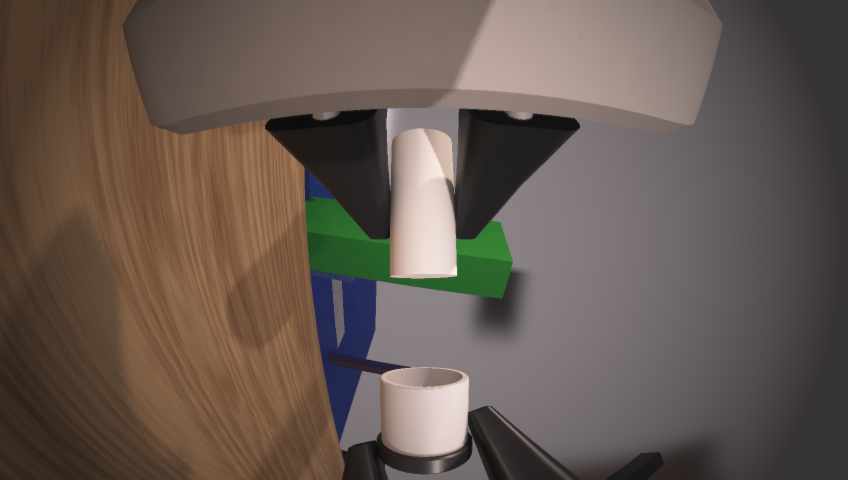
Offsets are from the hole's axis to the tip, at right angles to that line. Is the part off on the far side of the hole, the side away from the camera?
Yes
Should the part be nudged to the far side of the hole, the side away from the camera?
No
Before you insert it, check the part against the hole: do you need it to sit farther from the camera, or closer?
Closer
